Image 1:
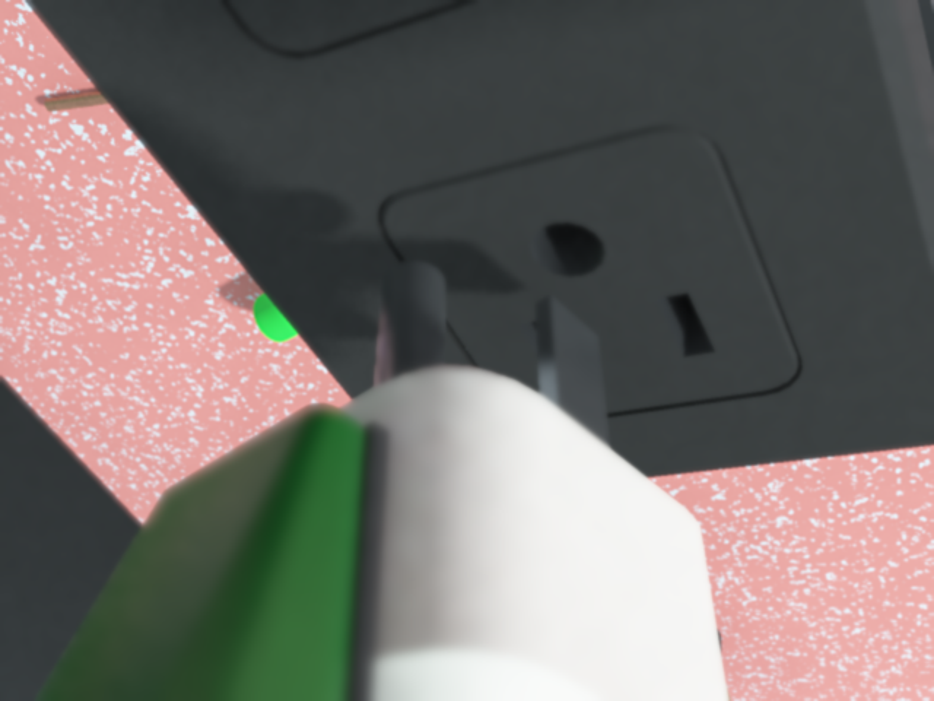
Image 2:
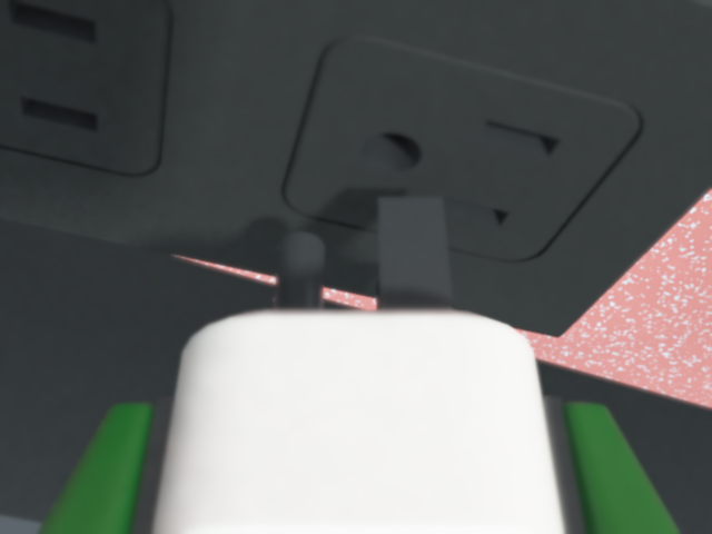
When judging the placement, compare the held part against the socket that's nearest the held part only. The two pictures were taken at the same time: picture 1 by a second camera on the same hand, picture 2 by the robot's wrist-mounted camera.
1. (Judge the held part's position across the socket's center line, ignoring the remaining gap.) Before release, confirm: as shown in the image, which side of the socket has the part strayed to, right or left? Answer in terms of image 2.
Left
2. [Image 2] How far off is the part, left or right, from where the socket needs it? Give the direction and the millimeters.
8.4 mm left
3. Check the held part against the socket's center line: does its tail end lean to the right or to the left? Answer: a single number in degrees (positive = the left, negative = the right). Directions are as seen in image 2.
-6
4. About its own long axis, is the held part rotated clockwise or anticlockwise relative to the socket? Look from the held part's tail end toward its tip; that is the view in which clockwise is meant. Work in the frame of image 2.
anticlockwise
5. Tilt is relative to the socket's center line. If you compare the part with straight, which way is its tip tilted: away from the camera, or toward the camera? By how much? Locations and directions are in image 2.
Away from the camera, 9 degrees
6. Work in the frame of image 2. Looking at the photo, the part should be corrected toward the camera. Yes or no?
Yes
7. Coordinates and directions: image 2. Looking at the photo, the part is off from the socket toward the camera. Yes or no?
No
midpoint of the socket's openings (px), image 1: x=594, y=298
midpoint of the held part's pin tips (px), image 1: x=464, y=319
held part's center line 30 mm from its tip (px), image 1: x=462, y=674
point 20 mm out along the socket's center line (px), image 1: x=563, y=497
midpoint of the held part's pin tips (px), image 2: x=358, y=244
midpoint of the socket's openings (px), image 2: x=447, y=166
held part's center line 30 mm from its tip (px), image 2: x=358, y=514
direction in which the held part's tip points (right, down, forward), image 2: [0.00, -0.75, 0.67]
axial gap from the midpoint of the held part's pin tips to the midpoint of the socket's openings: 0.67 cm
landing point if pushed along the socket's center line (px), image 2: x=364, y=193
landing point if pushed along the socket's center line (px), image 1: x=479, y=260
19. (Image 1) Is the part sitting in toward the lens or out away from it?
in
